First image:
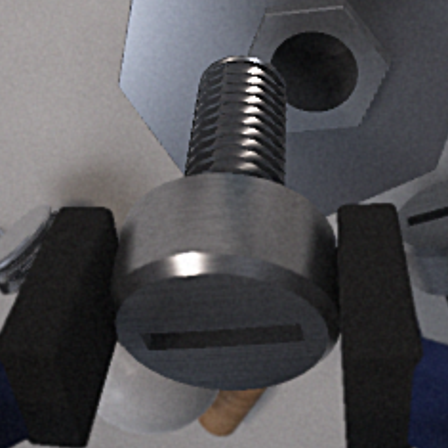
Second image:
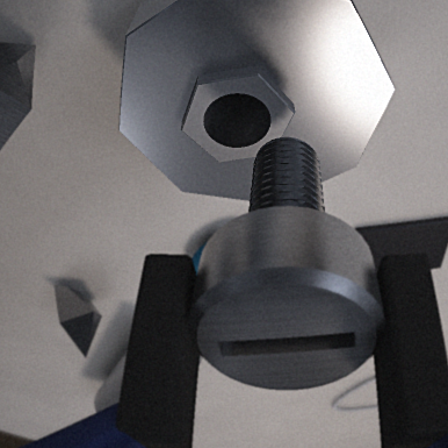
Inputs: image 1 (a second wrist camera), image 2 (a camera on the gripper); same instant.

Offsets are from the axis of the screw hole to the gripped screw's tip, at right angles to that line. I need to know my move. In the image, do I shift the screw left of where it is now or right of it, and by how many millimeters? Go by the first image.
Right of it, 11.9 mm

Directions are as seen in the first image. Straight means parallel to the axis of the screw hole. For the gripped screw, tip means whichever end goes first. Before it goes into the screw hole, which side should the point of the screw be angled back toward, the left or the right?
It should be angled back toward the right.

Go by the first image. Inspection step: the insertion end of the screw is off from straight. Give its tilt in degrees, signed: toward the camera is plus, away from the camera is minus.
9°

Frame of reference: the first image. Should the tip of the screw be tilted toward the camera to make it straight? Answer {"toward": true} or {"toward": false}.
{"toward": false}
